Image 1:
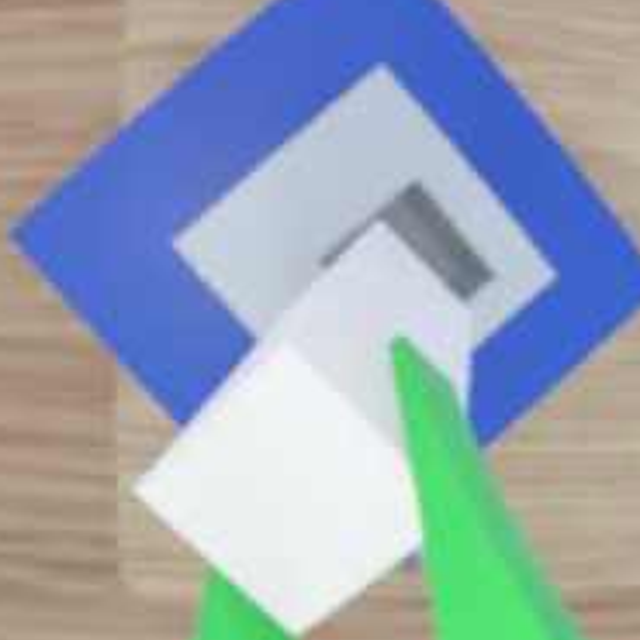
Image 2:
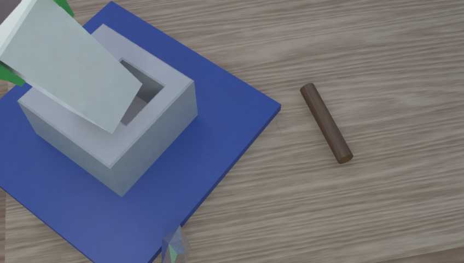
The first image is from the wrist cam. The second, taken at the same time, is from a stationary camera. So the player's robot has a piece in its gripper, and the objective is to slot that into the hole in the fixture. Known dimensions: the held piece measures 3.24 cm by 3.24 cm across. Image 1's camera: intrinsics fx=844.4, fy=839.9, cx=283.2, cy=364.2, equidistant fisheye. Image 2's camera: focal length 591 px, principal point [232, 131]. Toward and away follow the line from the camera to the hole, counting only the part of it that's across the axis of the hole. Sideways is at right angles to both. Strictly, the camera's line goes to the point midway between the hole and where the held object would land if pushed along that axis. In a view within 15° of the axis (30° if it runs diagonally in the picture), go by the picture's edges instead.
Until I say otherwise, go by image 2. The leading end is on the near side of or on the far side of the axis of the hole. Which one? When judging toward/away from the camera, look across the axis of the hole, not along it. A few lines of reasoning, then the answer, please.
Leading end at [106, 97], hole at [124, 90]
Gap along the axis ≈ 10.0 mm
Pushed straight in, it lands at [109, 107]
Its miss has a component of 11.8 px to the near side
Scale that way ≈ 1.41 px/mm
Offset = 11.8 / 1.41 = 8.4 mm
So: near side
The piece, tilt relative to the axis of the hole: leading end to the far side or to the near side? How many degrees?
8° to the far side
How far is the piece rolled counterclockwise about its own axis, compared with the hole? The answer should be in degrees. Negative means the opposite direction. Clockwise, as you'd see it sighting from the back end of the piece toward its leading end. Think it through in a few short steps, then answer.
Across its leading end, its midline runs from [92, 120] to [119, 75]
Matched to the hole, that would run from [90, 119] to [121, 76]
So it's rolled about 5° counterclockwise
So: 5
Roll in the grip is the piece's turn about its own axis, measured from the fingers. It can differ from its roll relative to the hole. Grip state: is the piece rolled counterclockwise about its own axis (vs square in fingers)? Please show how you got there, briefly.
Across its leading end, its midline runs from [92, 120] to [119, 75]
Square in the fingers, that would run from [90, 119] to [121, 76]
So it's rolled about 5° counterclockwise
So: yes
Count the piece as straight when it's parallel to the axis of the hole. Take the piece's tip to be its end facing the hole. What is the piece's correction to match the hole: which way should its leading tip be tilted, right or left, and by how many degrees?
Left, 17 degrees
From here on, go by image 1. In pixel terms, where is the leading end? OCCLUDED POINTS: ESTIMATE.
[380, 308]
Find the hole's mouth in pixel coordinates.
[410, 268]
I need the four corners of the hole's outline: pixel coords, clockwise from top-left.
[320, 262], [416, 179], [496, 275], [402, 357]
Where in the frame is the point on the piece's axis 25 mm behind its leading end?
[367, 336]
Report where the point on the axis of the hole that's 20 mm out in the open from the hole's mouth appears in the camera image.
[426, 271]
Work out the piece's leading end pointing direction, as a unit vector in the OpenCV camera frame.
[0.22, -0.31, 0.92]
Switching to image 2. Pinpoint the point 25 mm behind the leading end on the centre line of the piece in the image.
[85, 81]
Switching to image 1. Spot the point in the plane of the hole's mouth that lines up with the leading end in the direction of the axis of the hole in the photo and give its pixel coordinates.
[374, 305]
